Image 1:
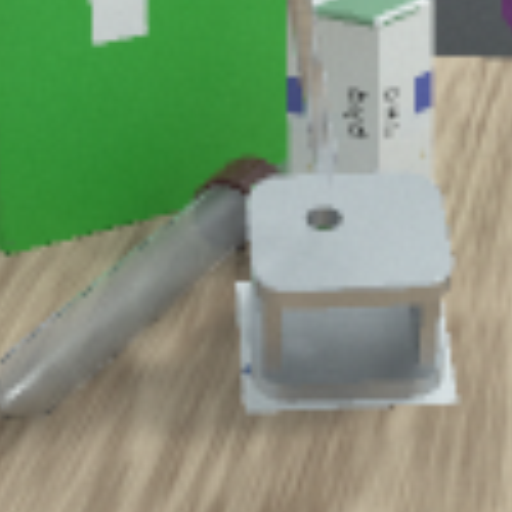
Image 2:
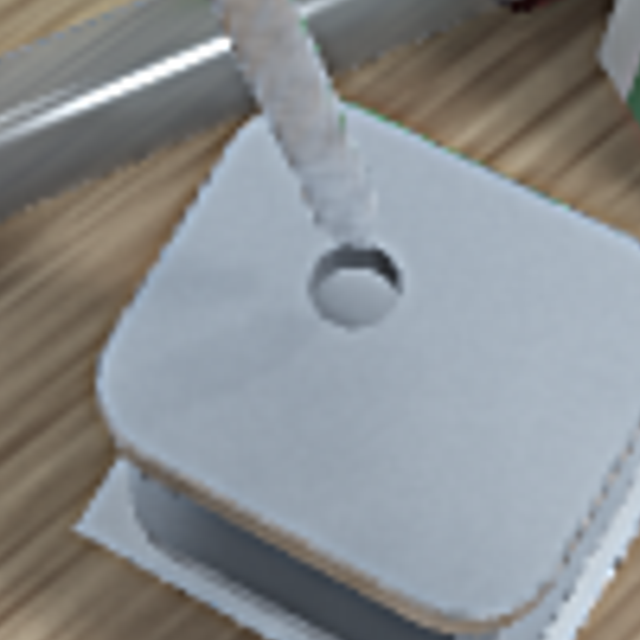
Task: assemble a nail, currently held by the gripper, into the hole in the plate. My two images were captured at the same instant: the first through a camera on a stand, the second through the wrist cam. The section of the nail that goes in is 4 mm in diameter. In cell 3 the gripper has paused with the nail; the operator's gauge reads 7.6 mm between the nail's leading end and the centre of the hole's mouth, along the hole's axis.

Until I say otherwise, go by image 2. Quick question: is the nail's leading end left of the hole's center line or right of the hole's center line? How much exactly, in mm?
Right, 1 mm
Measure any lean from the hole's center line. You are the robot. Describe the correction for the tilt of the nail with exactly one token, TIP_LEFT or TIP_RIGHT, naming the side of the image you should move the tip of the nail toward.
TIP_LEFT
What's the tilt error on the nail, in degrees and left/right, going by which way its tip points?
9° right
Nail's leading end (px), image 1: (328, 184)
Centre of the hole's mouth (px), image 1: (323, 218)
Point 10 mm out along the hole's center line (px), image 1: (325, 174)
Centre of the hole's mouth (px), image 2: (354, 285)
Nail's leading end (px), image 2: (362, 246)
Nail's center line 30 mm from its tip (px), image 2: (268, 33)
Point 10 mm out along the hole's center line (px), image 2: (353, 227)
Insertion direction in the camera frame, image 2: [0.16, 0.29, 0.94]
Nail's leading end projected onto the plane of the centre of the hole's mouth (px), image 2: (363, 290)
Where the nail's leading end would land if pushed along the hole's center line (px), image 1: (327, 218)
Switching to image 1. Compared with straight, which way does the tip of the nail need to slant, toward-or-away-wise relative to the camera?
Toward the camera
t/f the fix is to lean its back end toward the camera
false
